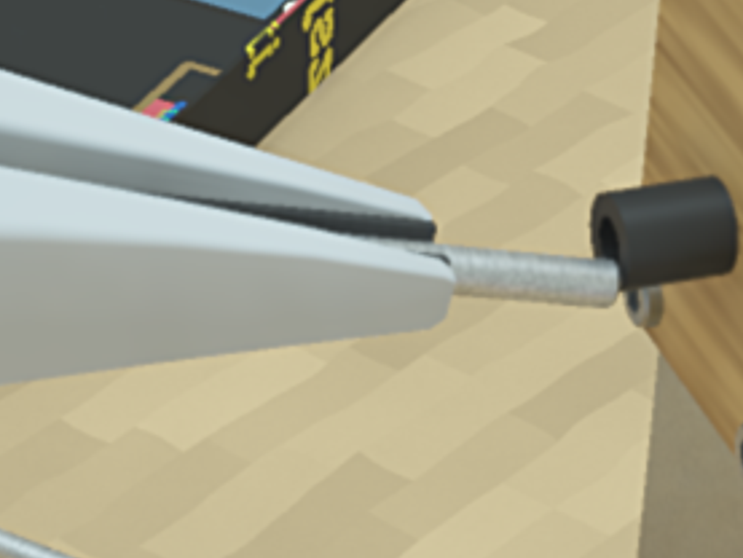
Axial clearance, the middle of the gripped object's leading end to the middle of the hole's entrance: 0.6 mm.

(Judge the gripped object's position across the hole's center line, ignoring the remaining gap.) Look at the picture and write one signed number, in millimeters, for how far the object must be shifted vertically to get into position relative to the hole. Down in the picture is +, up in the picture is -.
-4.0 mm

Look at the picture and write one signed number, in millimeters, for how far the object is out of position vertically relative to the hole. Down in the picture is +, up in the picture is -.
+4.0 mm

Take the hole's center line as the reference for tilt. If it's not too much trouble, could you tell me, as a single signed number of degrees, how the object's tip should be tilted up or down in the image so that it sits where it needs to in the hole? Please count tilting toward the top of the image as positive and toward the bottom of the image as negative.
+14°

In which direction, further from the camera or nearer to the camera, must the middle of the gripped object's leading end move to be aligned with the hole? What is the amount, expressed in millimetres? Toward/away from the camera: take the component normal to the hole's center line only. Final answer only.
1.0 mm further

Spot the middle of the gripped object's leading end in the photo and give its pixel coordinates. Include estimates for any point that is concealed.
(613, 285)

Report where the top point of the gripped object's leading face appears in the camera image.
(615, 265)

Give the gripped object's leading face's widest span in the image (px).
38

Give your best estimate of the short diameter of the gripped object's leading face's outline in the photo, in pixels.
13

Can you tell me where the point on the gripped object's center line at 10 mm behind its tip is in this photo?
(513, 275)

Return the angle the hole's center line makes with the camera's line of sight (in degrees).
69

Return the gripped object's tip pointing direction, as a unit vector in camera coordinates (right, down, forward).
[0.95, 0.07, 0.31]

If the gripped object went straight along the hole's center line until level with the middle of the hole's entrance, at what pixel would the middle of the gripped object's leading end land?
(619, 284)
